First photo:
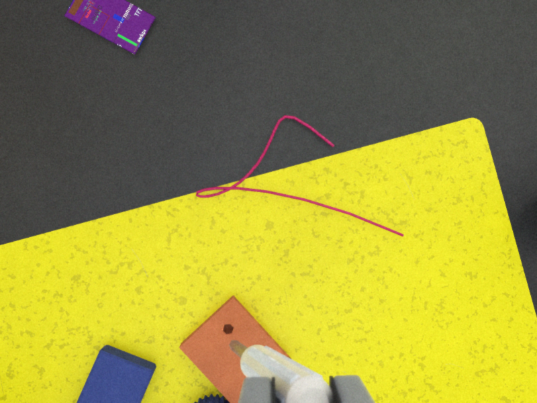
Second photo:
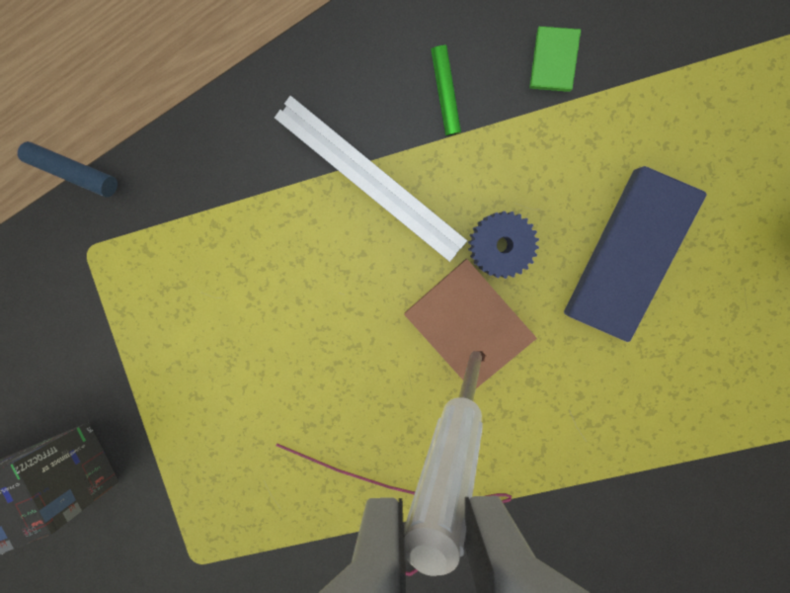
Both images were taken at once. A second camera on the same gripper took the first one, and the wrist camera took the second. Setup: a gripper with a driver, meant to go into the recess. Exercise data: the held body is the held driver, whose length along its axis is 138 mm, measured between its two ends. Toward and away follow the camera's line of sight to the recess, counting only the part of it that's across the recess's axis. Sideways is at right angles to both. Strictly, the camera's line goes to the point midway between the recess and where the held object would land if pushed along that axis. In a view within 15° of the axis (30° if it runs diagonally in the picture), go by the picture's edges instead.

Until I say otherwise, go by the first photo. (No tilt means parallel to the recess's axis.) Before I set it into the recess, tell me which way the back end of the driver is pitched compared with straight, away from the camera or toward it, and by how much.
Toward the camera by 11°

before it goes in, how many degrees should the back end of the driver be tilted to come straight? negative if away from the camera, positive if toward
-11°

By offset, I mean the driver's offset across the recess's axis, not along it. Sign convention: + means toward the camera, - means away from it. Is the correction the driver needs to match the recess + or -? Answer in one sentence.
The correction is +.

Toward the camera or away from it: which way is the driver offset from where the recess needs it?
Away

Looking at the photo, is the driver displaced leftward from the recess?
No

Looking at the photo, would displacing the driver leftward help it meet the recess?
Yes

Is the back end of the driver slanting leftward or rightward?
It slants rightward.

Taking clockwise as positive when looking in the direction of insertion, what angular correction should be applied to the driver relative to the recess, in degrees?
-18°

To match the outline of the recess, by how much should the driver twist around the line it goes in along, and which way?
Anticlockwise, 18°.
